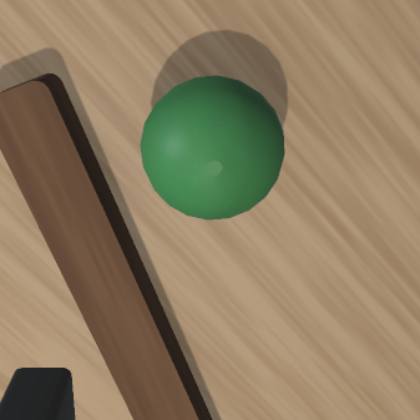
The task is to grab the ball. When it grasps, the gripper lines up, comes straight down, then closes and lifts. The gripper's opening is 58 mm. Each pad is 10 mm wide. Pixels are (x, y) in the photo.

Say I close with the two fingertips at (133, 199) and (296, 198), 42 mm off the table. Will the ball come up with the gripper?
No.
